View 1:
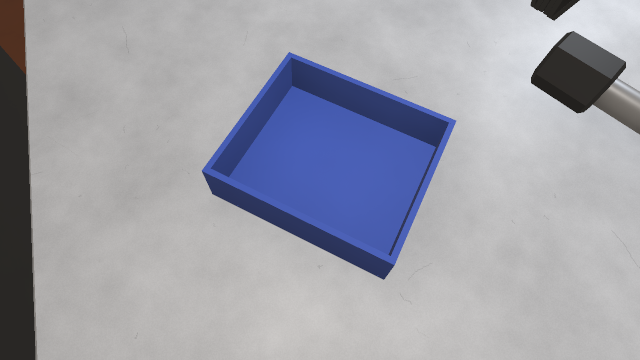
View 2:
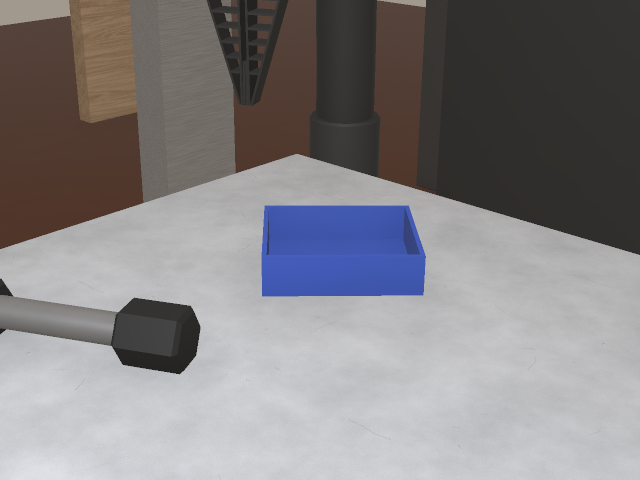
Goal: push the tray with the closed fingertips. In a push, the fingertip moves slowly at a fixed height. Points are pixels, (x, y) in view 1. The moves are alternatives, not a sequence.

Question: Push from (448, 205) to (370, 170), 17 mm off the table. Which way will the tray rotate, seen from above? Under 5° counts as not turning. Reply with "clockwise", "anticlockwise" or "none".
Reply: none

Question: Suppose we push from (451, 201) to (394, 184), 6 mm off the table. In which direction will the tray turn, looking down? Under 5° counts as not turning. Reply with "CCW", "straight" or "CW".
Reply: straight

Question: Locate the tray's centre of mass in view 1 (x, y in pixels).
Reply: (332, 162)

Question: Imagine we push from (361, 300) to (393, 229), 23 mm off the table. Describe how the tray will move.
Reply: It slides, and turns counterclockwise by about 15° (seen from above).

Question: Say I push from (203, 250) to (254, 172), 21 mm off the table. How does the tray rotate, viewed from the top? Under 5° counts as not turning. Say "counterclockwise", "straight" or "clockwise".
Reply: clockwise

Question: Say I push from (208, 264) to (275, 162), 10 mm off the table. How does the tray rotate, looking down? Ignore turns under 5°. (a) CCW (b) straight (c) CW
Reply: c

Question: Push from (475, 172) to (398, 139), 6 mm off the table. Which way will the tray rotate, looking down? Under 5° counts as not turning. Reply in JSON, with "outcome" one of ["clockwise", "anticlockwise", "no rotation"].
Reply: {"outcome": "anticlockwise"}

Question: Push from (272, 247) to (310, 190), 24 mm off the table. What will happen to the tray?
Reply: It slides along with almost no turn.

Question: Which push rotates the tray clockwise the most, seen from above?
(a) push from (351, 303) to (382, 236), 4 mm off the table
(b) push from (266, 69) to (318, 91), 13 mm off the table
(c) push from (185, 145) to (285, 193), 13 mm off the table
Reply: (b)

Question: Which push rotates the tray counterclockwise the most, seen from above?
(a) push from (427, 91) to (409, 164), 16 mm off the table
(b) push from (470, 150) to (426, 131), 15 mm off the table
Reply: (b)
